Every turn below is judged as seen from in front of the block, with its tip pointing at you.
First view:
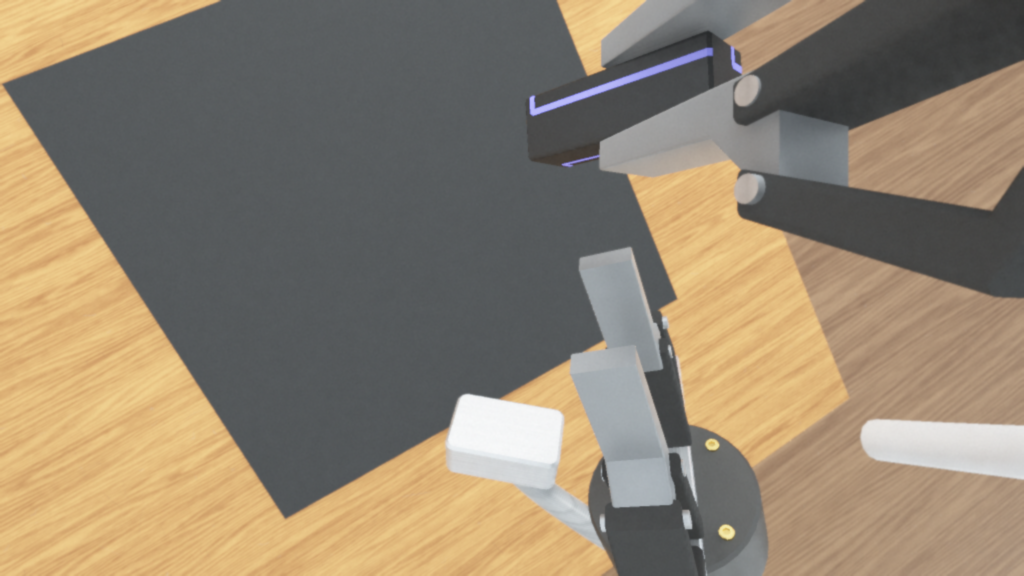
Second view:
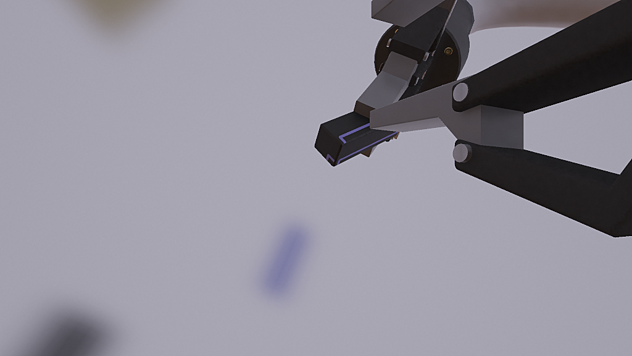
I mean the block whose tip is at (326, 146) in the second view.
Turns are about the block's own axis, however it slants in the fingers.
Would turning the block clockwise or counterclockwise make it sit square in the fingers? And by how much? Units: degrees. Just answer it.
Counterclockwise, 5 degrees
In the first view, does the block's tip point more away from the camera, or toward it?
Away
